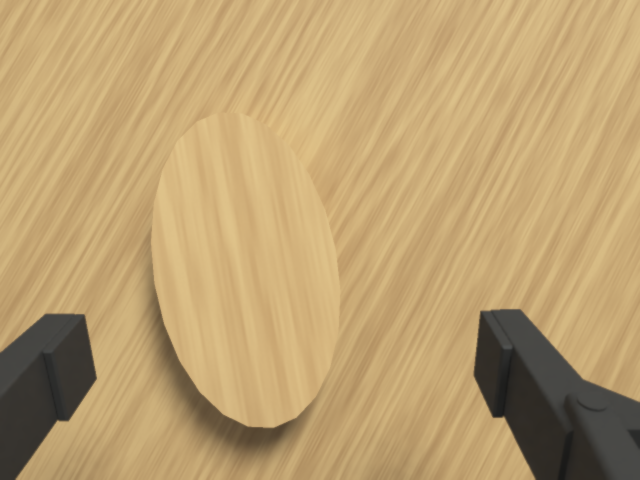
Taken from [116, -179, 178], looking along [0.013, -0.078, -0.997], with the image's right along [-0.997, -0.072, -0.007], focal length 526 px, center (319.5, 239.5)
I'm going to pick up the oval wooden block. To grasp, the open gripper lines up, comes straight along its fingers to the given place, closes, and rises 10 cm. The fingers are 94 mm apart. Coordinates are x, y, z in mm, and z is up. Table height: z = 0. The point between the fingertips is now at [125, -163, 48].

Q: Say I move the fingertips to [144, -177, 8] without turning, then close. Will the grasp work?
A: Yes
